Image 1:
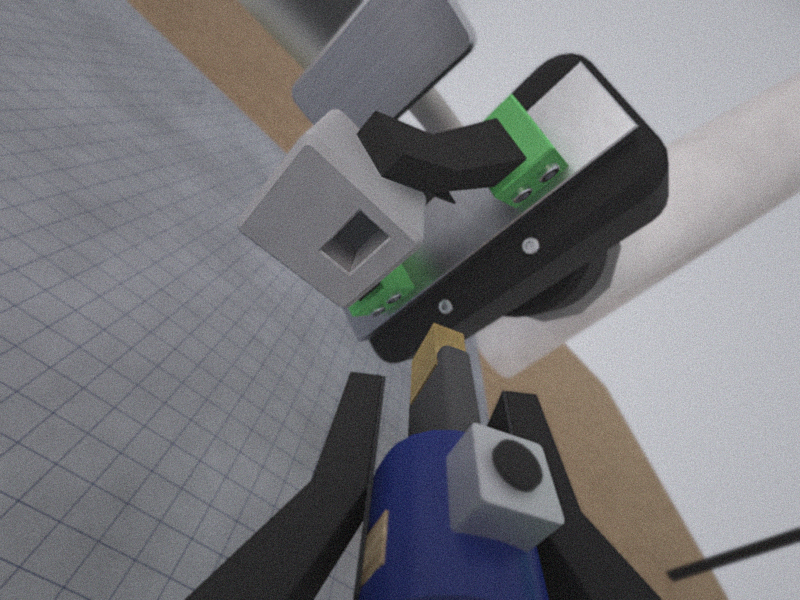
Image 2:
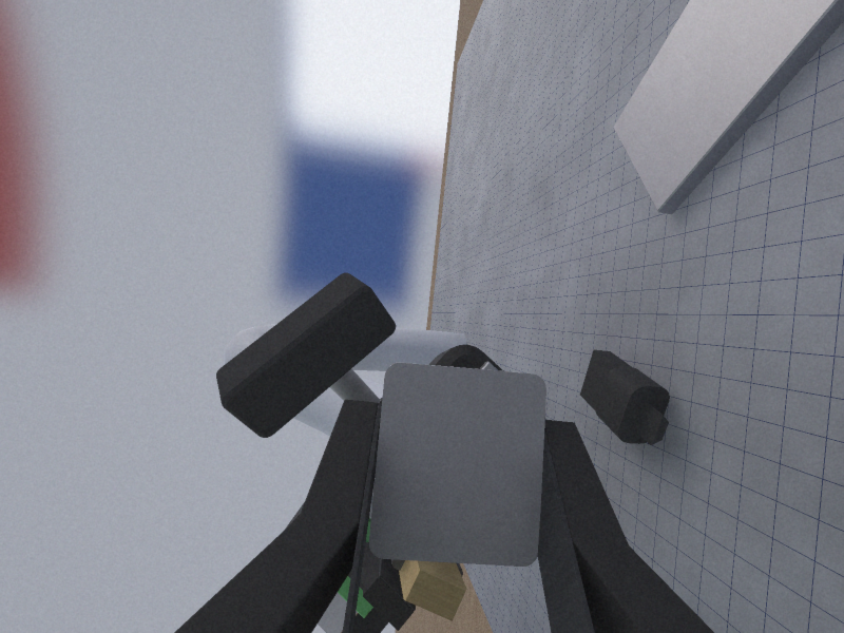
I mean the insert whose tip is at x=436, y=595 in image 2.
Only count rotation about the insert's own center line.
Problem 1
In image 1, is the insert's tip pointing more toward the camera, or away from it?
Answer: Away
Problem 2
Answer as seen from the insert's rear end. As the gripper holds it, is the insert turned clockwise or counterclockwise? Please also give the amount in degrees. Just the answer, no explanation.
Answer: 16° clockwise
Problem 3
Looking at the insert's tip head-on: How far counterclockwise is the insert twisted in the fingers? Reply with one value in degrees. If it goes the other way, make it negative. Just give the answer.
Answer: 16
